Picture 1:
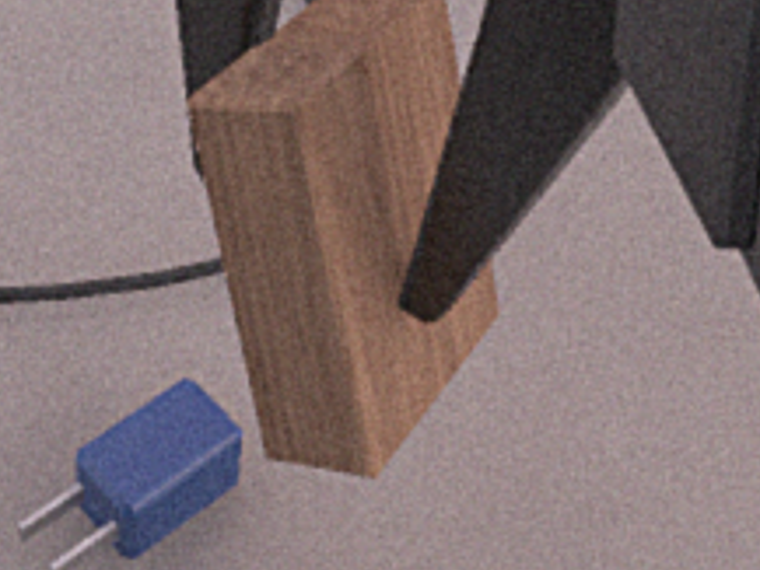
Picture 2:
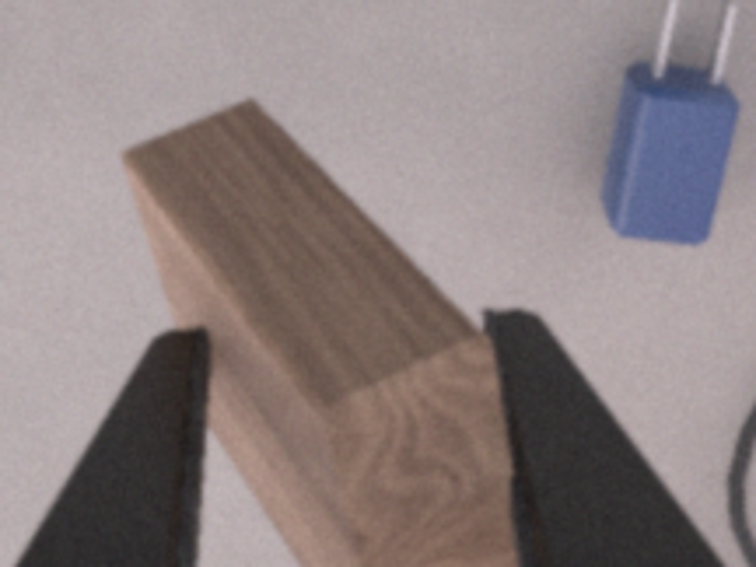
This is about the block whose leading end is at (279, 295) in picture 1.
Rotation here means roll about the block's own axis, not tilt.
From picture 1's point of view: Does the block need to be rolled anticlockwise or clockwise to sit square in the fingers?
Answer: clockwise
